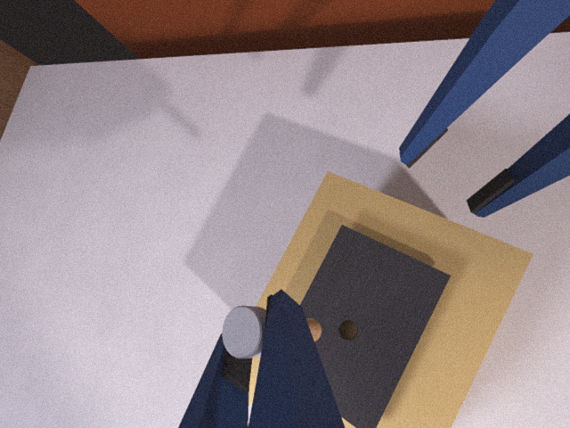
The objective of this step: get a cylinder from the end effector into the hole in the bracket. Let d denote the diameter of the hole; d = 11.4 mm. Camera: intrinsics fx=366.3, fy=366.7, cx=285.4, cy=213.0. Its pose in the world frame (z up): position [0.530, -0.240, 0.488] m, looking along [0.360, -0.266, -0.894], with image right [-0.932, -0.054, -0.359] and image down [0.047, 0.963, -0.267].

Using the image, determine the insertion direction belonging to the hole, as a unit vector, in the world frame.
[0.00, 0.00, -1.00]
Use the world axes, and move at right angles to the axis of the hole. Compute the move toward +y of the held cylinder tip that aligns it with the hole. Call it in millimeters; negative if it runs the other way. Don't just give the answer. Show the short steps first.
Move to the right ≈ -0.1 mm, along [-1.00, -0.06, 0.00]
Move toward the bottom of the picture ≈ 0.9 mm, along [-0.06, 1.00, 0.00]
y: -0.1 × -0.06 + 0.9 × 1.0 = 0.9 mm
=> 0.9
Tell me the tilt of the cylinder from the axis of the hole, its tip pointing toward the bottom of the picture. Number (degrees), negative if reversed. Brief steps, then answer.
Tip at x=312, y=329
30 mm back along its center line: x=273, y=330
If it were straight, that would be at x=287, y=331
The difference has a component of 0.4 px toward the top of the picture
At about 2.89 px/mm, that's 0.4 / 2.89 = 0.1 mm
Its tail end leans asin(0.1 / 30) = 0° that way
=> 0
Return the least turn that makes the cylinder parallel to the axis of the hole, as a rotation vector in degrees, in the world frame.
[0, -11, 0]
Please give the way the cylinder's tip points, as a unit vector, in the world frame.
[-0.19, -0.01, -0.98]
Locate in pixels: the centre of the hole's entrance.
x=347, y=329
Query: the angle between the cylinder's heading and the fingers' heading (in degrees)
51
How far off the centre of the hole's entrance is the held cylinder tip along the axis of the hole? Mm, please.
Unclear from nearly end-on: about 69 to 94 mm. A look from the side would help.
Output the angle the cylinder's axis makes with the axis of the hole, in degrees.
11
